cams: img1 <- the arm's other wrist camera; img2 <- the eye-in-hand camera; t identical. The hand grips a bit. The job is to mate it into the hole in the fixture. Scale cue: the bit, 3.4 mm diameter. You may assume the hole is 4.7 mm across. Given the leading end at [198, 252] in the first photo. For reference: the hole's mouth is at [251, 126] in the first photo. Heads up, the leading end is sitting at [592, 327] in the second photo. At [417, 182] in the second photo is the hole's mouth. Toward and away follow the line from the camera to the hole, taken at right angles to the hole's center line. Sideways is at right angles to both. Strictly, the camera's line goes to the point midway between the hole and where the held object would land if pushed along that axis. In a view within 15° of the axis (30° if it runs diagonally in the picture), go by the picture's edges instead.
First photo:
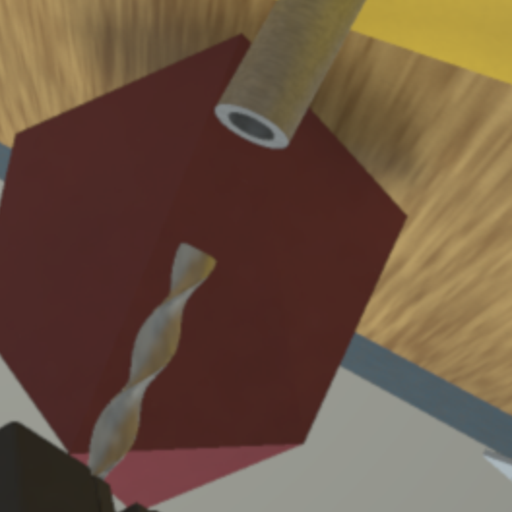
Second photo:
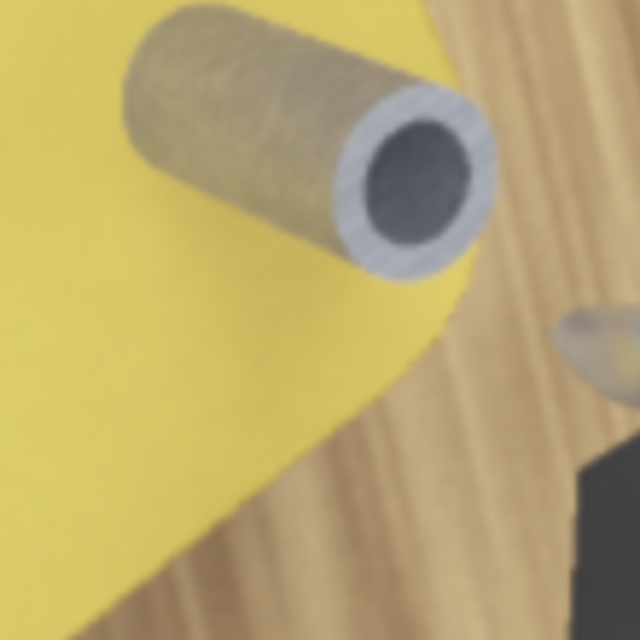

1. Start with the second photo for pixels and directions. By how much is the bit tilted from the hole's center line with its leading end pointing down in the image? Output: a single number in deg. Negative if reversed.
-3
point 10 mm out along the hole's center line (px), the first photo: [202, 214]
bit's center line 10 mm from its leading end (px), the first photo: [152, 351]
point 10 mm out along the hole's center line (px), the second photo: [558, 243]
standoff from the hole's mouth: 13.8 mm
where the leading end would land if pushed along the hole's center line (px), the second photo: [394, 236]
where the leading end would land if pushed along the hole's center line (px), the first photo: [267, 127]
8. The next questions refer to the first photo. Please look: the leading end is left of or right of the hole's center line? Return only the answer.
right
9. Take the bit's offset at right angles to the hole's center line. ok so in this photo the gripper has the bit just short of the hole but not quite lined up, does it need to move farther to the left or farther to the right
farther to the left
